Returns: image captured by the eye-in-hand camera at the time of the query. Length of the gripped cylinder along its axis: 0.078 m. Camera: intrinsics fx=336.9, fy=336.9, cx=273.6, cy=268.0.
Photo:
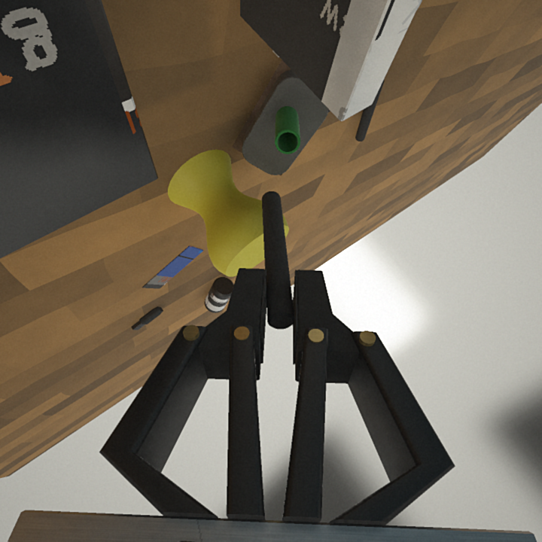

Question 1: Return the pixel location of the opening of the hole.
[287, 142]
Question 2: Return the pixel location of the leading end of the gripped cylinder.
[271, 198]
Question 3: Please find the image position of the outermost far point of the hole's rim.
[287, 152]
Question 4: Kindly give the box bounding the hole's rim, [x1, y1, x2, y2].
[277, 132, 297, 152]
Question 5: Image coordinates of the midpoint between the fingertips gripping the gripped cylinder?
[280, 287]
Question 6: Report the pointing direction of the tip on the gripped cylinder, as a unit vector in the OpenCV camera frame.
[-0.05, -0.70, 0.71]
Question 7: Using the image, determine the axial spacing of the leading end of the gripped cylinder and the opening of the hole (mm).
24.3 mm
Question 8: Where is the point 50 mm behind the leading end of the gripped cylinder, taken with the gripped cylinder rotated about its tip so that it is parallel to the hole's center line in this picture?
[268, 267]
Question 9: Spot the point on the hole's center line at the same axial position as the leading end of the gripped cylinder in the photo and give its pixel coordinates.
[288, 165]
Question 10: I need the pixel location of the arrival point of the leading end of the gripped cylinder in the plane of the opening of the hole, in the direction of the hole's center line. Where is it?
[272, 174]
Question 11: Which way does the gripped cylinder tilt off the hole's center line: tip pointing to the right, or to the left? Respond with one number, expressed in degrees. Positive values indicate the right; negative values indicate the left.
-4
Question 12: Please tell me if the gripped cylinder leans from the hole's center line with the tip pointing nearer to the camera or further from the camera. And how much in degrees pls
0°
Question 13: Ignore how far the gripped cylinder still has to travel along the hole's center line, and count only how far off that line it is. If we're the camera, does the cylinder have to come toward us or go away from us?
toward us
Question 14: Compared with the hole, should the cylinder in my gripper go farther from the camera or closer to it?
It should go closer to the camera.
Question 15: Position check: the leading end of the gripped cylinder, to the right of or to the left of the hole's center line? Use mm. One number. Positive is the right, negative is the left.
-8.4
